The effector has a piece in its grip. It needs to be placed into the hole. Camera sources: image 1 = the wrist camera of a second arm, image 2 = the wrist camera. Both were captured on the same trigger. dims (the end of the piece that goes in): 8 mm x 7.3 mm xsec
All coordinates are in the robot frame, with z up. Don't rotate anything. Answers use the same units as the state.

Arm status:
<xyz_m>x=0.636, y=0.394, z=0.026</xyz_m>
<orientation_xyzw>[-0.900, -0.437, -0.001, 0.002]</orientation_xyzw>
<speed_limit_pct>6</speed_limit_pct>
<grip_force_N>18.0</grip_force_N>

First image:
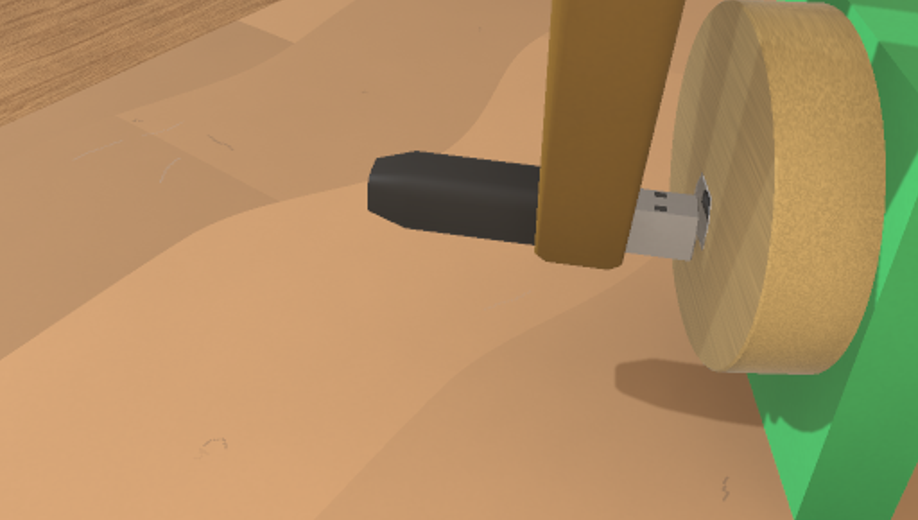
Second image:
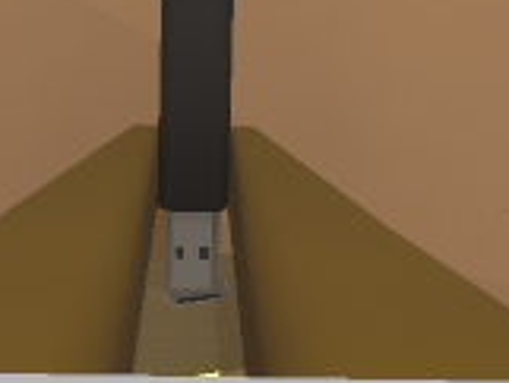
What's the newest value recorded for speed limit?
6%

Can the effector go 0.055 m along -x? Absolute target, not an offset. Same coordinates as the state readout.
x=0.581, y=0.394, z=0.026
